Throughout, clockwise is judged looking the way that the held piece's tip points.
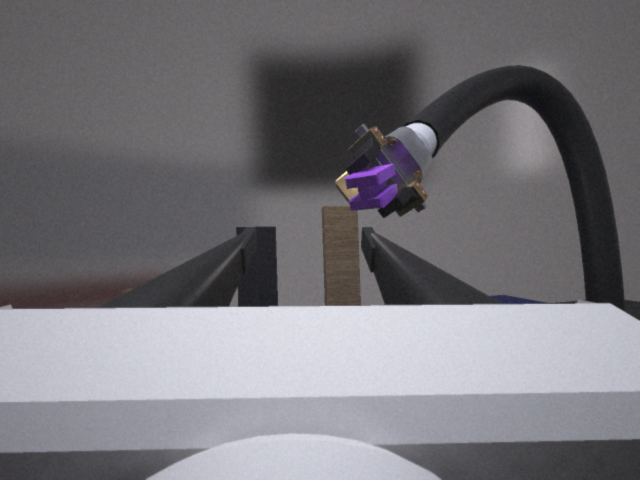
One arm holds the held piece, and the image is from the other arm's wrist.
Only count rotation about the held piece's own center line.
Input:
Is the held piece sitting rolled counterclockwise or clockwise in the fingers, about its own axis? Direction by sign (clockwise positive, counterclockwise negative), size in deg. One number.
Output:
-28
